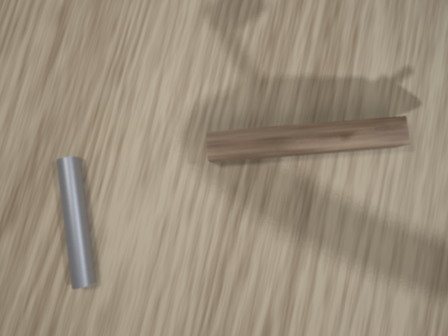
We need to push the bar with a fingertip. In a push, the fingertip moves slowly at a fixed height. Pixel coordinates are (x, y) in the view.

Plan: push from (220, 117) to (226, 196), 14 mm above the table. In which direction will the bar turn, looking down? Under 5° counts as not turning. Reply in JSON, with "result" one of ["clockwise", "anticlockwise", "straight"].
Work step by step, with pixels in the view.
In the view, it goes mostly down.
The center of mass is at (304, 140).
The push's line passes left of the center of mass.
Pushing down, left of the center of mass, turns it counterclockwise.
Answer: {"result": "anticlockwise"}
